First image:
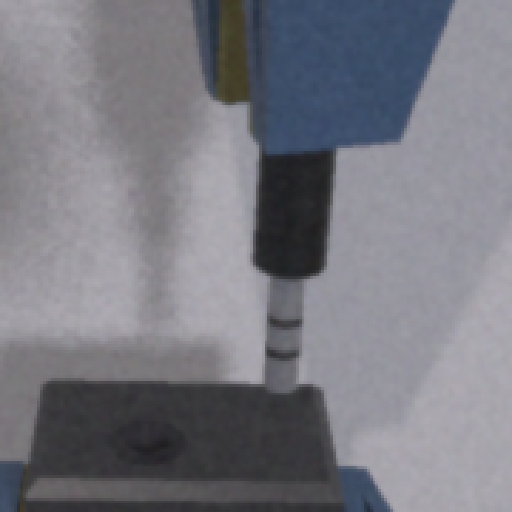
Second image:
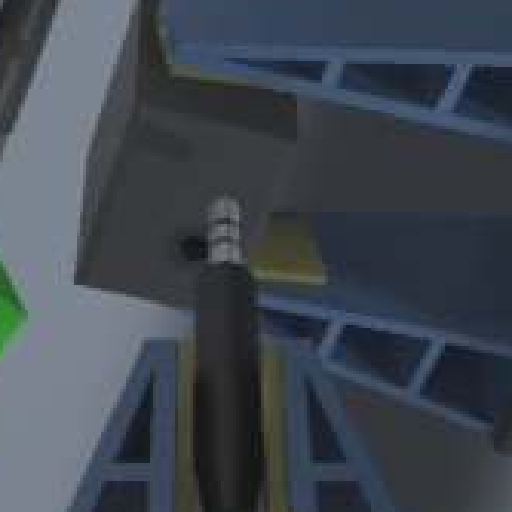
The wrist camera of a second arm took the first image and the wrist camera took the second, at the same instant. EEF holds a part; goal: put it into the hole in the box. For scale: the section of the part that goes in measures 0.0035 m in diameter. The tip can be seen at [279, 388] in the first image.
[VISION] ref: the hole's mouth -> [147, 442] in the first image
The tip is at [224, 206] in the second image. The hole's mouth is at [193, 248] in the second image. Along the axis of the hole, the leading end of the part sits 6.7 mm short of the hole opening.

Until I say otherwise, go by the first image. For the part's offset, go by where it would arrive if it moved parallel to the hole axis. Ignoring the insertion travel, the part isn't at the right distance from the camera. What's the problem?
It's too far from the camera.

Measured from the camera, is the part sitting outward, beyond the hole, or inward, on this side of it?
Outward

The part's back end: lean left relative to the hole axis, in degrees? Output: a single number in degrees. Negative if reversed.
0

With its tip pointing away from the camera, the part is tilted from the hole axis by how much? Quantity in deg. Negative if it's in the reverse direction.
0

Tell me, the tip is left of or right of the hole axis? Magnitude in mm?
Right, 13 mm

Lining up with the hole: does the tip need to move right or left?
Left

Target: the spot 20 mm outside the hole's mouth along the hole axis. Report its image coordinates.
[150, 267]

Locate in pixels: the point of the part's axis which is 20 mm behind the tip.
[293, 204]

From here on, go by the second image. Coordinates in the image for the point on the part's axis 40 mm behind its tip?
[228, 459]

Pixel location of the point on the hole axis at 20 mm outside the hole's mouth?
[192, 358]

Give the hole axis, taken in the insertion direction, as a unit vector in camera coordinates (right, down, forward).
[0.00, -0.60, 0.80]

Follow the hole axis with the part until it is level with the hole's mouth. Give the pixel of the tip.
[223, 172]

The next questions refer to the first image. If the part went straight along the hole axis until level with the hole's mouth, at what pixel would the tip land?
[275, 444]

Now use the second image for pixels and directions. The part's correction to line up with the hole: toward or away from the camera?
Away

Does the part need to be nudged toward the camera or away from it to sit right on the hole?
Away from it
